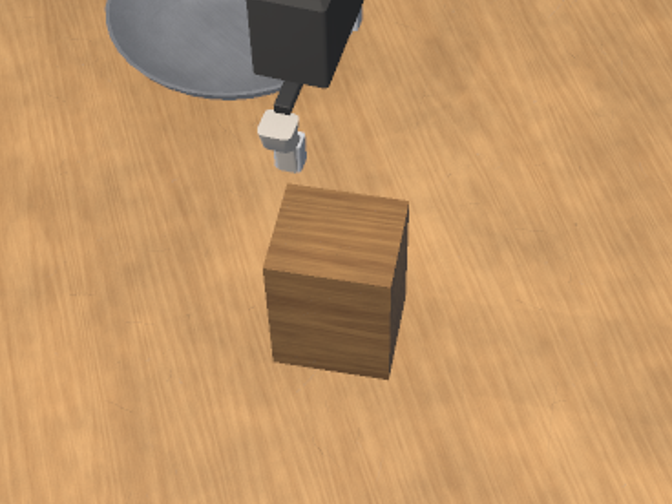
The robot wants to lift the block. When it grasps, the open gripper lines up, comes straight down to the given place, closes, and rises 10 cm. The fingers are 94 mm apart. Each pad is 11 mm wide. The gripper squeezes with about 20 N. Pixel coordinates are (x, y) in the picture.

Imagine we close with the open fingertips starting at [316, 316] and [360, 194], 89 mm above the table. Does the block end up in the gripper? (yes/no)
yes
